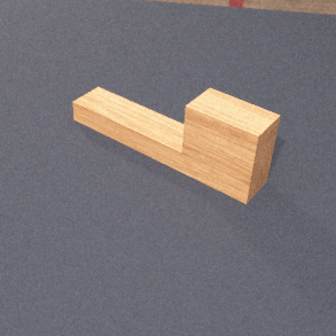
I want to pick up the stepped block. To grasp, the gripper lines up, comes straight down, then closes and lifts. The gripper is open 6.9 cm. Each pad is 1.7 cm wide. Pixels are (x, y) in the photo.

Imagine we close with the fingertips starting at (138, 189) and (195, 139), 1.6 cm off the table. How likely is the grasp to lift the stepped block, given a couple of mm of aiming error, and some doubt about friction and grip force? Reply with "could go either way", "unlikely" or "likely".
unlikely
